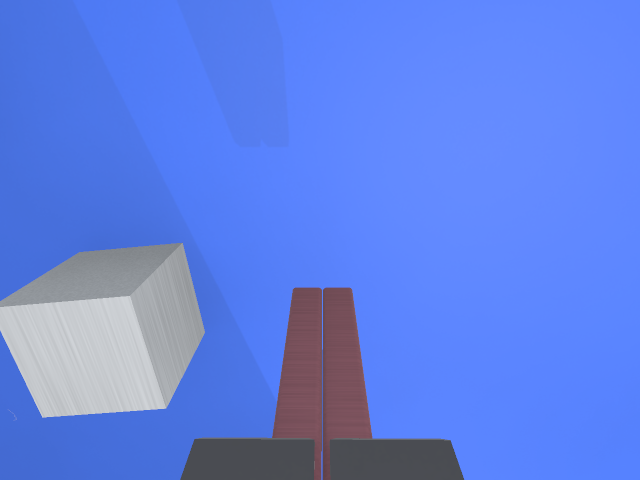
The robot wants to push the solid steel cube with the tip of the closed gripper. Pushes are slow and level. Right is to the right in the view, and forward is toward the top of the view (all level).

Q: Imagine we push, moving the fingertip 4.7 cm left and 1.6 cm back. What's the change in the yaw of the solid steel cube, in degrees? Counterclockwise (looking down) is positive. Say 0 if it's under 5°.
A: -11

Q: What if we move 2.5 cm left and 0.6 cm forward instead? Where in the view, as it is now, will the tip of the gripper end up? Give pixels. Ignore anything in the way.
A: (229, 304)
